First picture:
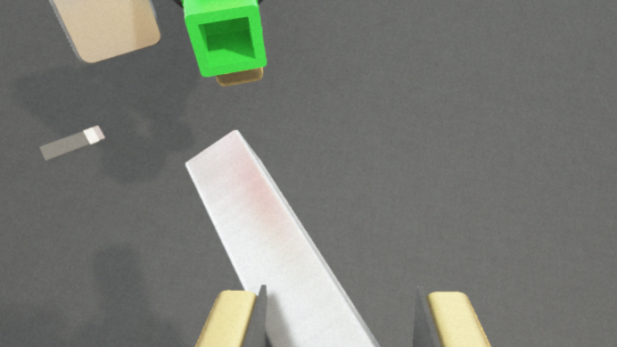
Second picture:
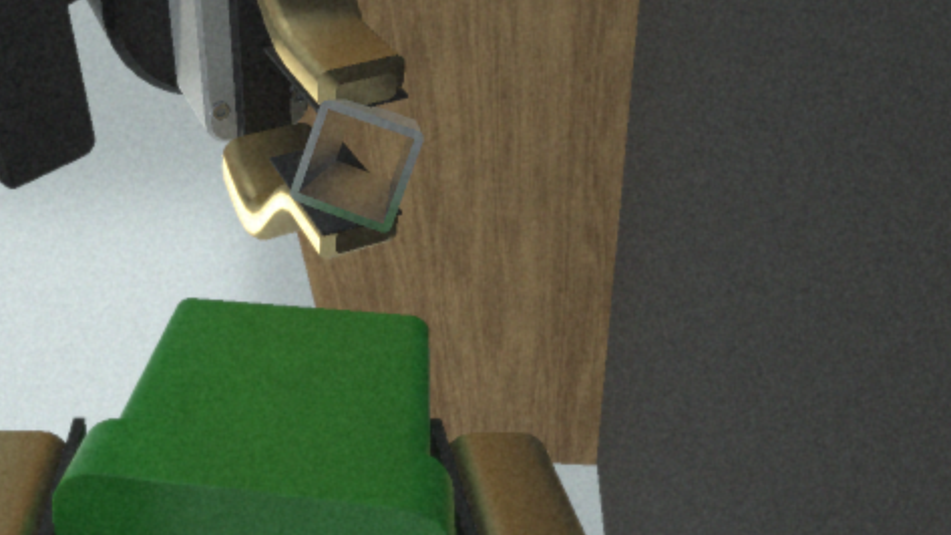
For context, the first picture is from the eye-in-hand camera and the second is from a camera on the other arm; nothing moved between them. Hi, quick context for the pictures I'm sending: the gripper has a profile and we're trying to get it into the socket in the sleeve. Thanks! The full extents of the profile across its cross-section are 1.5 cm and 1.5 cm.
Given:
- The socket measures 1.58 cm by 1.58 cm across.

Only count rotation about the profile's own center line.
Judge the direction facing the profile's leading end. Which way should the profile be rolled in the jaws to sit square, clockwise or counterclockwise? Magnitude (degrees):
17° counterclockwise
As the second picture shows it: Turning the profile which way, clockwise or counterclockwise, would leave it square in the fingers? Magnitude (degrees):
17° counterclockwise
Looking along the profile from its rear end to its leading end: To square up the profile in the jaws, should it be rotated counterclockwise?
No
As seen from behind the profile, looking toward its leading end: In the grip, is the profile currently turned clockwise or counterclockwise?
Counterclockwise
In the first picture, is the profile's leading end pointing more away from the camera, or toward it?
Away
